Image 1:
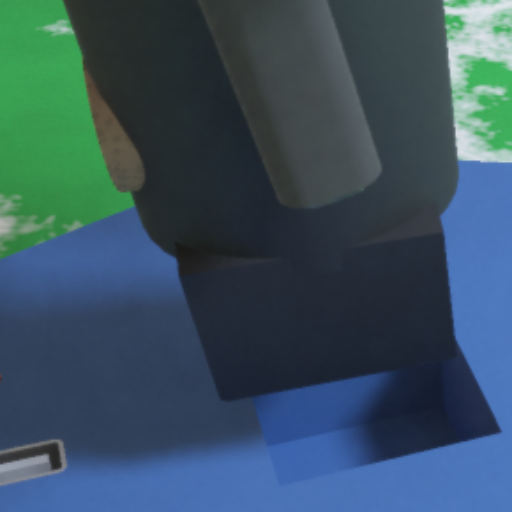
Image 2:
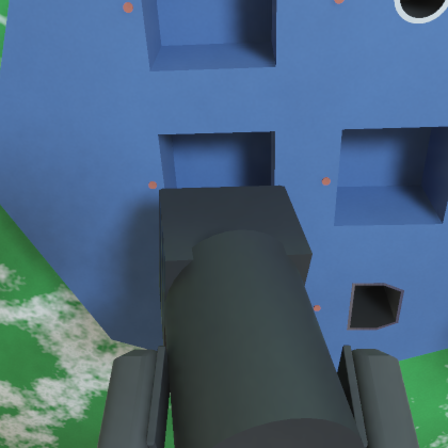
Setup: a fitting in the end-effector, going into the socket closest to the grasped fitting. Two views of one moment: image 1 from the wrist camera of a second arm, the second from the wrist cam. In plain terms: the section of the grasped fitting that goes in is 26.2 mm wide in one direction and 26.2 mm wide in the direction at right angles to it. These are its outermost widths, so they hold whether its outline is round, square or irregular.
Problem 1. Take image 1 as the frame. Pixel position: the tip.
(326, 299)
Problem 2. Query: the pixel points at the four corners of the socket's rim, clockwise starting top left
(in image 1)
(235, 345), (438, 304), (502, 432), (279, 486)
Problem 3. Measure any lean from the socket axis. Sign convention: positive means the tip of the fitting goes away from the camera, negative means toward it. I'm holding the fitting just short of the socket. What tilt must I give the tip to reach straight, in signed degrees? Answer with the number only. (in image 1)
-11
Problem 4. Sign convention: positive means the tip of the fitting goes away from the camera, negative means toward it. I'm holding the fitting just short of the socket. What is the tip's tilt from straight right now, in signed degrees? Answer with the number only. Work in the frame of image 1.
11
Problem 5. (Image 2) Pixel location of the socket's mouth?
(219, 183)
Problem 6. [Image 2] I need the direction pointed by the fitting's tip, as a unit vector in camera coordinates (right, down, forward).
[-0.14, -0.60, 0.79]
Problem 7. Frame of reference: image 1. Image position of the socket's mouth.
(365, 387)
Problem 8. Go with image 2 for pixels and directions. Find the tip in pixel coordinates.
(217, 231)
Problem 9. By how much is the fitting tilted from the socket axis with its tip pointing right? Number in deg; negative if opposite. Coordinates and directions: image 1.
3
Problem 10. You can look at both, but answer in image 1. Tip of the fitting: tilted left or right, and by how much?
Right by 3°
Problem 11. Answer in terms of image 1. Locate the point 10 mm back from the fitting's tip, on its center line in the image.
(314, 241)
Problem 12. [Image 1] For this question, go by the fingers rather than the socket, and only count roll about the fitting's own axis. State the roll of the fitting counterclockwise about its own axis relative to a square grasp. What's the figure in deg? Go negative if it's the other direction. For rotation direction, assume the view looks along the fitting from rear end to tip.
-7
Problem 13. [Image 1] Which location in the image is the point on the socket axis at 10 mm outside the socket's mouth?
(359, 326)
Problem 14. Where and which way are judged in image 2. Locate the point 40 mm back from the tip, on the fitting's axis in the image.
(253, 395)
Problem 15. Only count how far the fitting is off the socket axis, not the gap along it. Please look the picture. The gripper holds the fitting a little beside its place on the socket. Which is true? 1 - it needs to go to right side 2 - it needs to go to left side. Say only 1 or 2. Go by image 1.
1
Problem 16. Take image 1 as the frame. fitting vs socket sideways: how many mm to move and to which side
3 mm, right
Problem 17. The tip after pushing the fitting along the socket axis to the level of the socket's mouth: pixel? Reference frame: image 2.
(220, 195)
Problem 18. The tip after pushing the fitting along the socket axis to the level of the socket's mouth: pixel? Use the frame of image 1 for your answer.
(337, 394)
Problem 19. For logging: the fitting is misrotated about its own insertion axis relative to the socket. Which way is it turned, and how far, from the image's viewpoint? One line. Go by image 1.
clockwise 7 degrees
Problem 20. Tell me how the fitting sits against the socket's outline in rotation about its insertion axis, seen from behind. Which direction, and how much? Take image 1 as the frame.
Clockwise, 7 degrees
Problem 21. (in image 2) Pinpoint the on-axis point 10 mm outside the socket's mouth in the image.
(217, 206)
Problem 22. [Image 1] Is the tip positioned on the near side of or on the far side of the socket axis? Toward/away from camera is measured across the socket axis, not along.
near side
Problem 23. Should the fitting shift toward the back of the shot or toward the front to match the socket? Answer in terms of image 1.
Toward the back
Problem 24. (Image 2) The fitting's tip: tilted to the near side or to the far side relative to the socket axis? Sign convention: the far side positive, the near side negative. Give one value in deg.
-4
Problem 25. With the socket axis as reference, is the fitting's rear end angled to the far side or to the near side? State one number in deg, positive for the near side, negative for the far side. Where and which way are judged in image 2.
-4
